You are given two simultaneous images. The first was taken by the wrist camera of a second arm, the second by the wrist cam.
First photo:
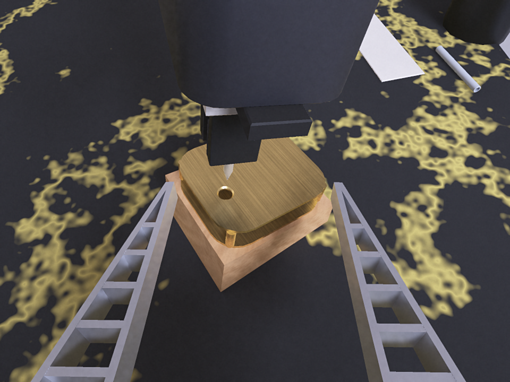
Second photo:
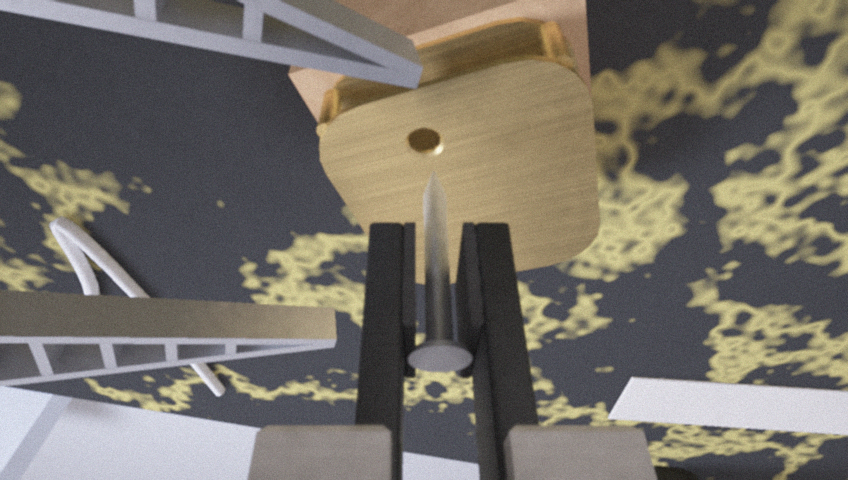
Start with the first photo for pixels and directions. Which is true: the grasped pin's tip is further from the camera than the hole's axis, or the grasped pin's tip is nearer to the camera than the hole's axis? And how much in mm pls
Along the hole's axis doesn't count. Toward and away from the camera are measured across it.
2 mm further

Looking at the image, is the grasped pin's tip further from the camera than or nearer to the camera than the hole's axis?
Further
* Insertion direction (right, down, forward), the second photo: [0.00, -0.78, 0.62]
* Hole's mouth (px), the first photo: [225, 193]
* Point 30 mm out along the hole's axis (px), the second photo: [426, 244]
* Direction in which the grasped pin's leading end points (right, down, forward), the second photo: [0.00, -0.78, 0.62]
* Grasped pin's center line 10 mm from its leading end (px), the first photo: [228, 166]
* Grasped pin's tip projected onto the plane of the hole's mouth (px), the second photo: [433, 145]
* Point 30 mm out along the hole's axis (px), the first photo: [229, 153]
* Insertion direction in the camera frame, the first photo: [-0.13, 0.61, 0.78]
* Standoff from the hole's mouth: 9 mm
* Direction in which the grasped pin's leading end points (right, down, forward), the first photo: [-0.13, 0.61, 0.78]
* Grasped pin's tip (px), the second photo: [433, 172]
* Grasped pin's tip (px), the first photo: [227, 179]
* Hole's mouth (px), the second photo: [424, 143]
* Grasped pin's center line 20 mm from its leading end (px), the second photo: [436, 242]
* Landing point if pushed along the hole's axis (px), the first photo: [226, 189]
